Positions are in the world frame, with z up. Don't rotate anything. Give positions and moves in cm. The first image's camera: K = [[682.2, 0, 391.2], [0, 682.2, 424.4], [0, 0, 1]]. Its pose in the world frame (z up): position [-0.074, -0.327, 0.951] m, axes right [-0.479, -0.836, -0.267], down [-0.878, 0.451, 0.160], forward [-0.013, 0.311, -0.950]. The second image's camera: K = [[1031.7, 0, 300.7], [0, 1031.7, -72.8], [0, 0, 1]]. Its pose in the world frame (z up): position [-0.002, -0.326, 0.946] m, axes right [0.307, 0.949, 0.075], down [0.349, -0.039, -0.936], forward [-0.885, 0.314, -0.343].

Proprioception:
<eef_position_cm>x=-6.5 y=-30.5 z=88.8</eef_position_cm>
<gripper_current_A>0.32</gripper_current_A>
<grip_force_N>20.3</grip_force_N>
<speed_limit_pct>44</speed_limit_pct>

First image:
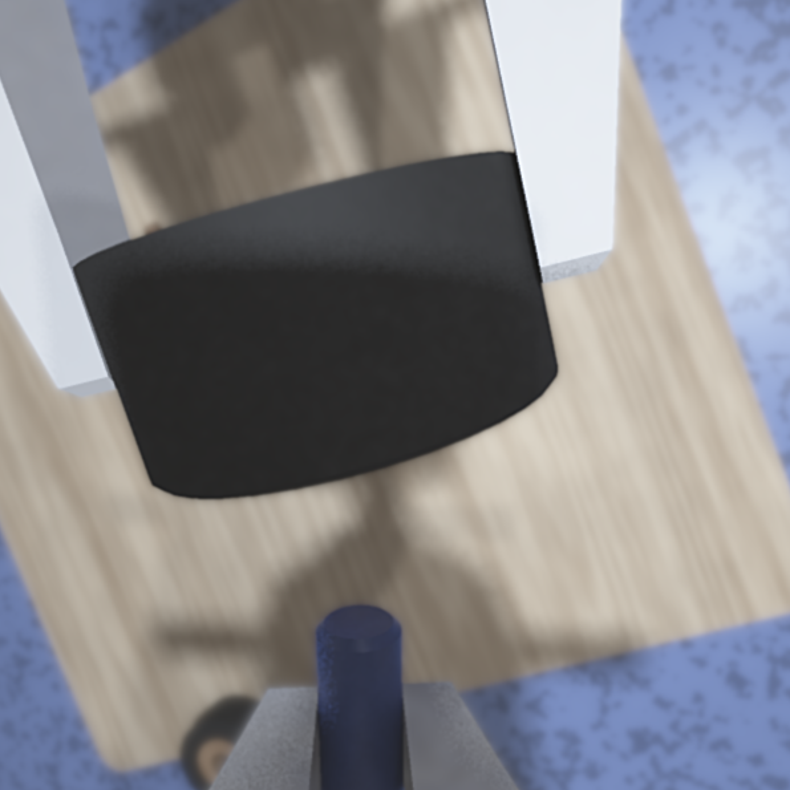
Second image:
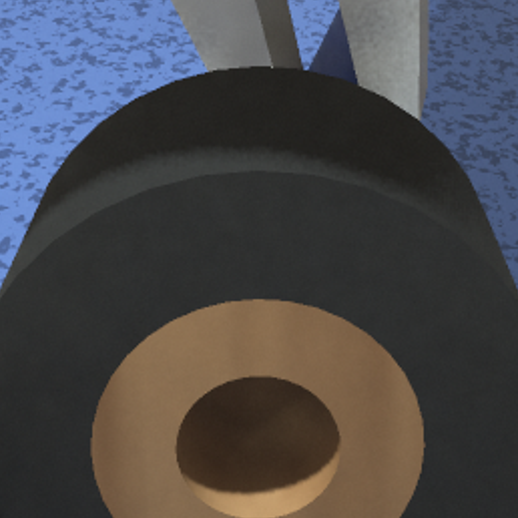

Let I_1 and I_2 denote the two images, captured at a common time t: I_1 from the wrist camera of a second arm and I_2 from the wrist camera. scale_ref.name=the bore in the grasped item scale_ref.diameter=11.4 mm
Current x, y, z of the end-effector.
x=-6.5 y=-30.5 z=88.8
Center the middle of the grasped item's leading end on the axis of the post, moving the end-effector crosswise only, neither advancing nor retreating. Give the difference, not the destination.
x=0.0 y=0.0 z=0.0
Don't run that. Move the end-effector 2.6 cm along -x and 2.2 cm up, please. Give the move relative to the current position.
x=-2.6 y=0.0 z=2.2
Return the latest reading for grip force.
20.3 N
